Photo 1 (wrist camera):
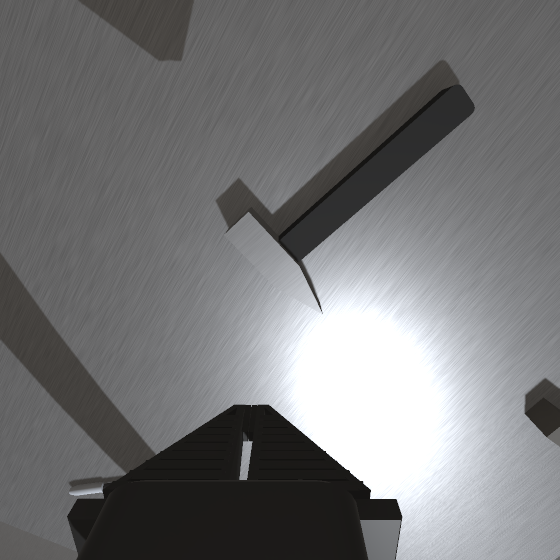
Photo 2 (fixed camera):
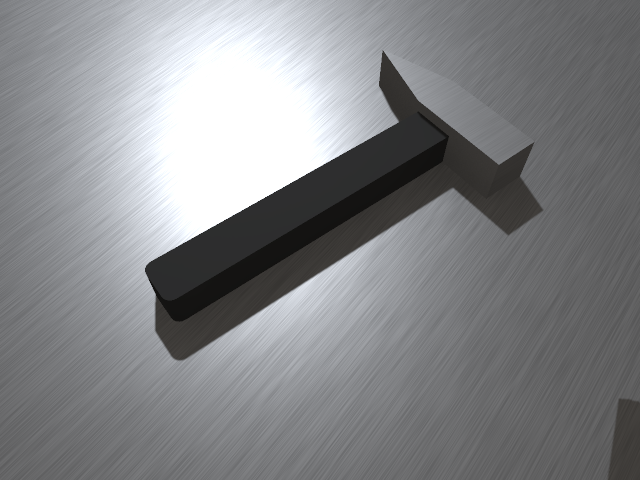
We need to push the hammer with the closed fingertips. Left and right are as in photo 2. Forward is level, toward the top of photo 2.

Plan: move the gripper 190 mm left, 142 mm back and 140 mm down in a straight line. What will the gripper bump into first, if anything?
Nothing
